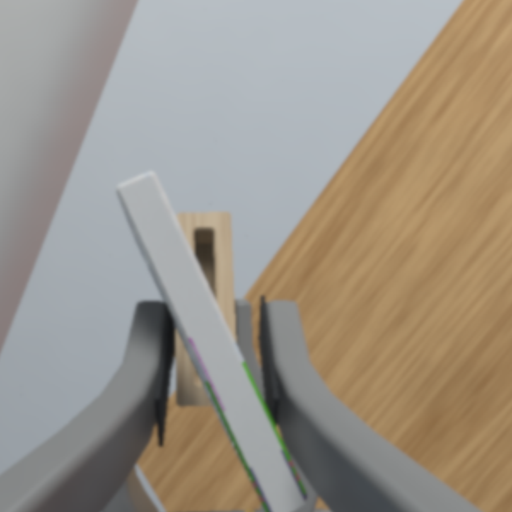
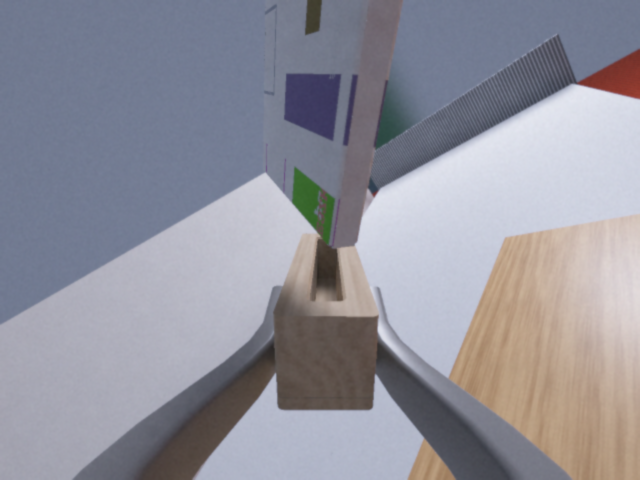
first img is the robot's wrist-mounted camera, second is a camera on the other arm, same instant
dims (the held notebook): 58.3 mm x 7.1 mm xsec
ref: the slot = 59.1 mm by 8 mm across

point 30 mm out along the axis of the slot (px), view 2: (327, 164)
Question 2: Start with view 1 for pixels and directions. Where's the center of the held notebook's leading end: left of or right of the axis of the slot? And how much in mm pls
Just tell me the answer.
left, 8.2 mm
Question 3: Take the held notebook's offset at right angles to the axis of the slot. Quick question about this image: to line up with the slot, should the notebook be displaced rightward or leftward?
It should be displaced rightward.
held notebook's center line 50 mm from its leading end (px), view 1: (192, 323)
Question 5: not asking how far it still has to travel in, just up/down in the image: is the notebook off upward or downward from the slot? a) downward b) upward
a
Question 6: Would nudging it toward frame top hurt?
No
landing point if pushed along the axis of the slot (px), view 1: (183, 320)
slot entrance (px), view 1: (205, 302)
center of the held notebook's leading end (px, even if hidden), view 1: (180, 311)
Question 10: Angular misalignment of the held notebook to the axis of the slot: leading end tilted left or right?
left
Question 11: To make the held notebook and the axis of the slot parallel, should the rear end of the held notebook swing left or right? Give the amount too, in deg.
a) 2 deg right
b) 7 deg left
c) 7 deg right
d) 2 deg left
b
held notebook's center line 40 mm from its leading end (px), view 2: (310, 27)
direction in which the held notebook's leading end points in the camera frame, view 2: [-0.12, 0.88, 0.46]
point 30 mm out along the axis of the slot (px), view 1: (204, 285)
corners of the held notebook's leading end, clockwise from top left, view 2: (264, 171), (280, 171), (355, 245), (330, 248)
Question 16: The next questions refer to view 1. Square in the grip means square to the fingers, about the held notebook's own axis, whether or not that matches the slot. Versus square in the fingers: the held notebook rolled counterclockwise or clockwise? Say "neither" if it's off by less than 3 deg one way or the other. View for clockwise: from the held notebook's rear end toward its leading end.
counterclockwise
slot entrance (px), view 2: (326, 259)
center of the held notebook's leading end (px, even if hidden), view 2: (297, 198)
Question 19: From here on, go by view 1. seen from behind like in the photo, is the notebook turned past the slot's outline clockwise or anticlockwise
anticlockwise
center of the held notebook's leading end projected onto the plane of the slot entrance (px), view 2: (299, 265)
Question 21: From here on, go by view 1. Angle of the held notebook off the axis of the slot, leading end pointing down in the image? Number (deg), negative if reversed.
-12
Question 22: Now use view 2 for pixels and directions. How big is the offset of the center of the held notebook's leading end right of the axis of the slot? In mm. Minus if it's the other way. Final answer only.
-8.7
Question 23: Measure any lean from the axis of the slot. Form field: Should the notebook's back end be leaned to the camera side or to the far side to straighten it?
The back end should be leaned 13° to the far side.
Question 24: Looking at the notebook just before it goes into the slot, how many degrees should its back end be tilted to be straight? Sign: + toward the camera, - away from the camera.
-13°
